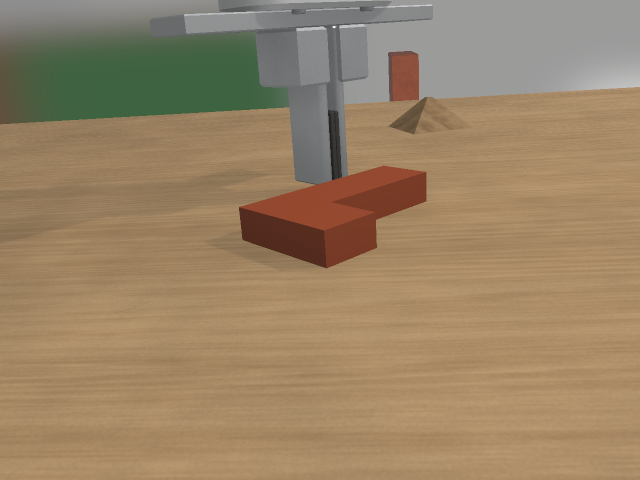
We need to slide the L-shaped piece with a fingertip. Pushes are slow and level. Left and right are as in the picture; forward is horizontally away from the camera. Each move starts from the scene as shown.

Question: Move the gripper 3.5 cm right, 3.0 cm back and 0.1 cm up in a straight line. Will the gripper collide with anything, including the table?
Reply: Yes.

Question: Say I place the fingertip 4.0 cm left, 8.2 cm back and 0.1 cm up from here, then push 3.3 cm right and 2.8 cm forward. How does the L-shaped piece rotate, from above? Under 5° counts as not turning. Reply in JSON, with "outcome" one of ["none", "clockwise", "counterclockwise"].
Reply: {"outcome": "none"}

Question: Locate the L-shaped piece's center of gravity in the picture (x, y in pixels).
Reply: [337, 209]

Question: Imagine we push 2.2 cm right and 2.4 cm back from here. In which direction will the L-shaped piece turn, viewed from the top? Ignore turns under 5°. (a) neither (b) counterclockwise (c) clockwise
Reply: c

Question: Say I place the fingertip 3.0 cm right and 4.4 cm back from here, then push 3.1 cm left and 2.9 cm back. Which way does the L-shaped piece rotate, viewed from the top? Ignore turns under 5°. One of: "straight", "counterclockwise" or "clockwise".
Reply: clockwise

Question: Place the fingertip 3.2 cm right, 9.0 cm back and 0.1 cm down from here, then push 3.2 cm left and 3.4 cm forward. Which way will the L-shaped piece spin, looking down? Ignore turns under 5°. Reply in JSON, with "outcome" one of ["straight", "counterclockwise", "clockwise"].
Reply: {"outcome": "clockwise"}

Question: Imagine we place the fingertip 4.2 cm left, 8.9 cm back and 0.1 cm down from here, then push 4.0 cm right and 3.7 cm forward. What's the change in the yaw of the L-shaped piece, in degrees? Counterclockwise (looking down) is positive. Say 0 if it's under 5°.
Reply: 0

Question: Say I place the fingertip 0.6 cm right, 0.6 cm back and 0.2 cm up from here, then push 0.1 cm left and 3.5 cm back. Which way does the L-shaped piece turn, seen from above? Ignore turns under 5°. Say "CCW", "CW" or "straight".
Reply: CW

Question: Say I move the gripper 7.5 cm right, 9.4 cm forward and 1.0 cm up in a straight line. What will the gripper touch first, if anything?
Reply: Nothing

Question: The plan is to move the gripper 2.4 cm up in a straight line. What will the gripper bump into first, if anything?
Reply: Nothing
